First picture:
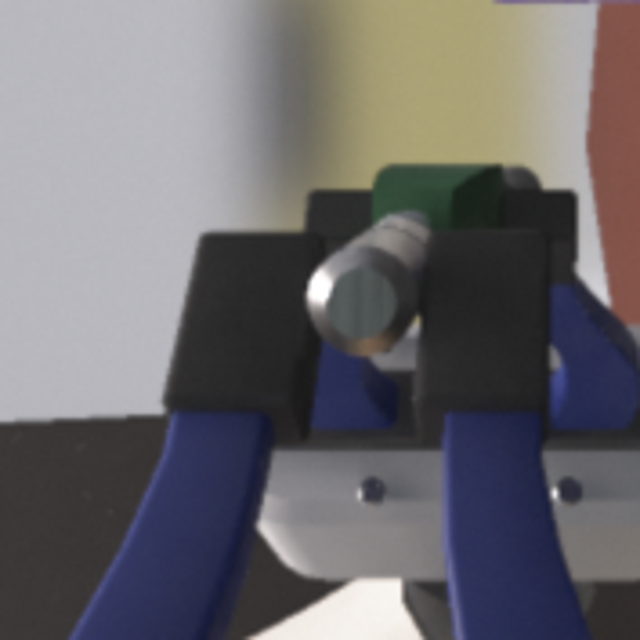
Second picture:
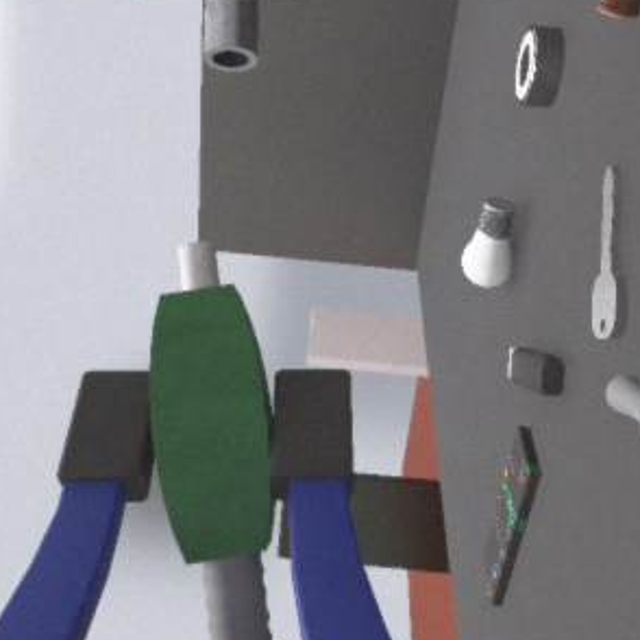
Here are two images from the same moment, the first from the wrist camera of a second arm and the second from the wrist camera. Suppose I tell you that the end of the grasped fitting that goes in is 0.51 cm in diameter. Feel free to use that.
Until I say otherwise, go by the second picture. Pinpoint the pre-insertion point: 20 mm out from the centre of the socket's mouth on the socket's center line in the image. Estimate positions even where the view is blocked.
[226, 186]
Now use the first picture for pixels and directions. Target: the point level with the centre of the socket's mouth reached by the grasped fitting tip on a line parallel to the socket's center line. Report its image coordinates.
[358, 270]
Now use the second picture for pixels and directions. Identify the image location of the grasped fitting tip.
[196, 246]
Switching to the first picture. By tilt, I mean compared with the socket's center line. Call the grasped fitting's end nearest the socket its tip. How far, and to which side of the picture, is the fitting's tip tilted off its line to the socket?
9° to the left
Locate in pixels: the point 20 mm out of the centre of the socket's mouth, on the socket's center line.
[420, 241]
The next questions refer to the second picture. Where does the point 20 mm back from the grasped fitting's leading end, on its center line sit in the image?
[213, 392]
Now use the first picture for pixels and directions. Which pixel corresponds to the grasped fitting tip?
[395, 238]
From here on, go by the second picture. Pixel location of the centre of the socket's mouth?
[230, 59]
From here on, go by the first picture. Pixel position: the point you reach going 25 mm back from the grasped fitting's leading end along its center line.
[446, 219]
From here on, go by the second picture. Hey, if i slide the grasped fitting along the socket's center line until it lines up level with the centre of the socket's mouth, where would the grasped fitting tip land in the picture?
[205, 57]
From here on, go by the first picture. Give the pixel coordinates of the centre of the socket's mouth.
[398, 263]
